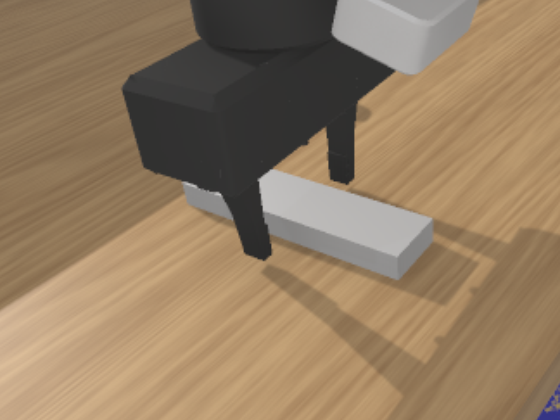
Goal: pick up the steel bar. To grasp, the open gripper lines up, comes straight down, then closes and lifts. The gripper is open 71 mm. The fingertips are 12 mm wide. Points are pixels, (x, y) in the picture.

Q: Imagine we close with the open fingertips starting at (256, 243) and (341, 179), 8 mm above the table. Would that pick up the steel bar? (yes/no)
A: yes
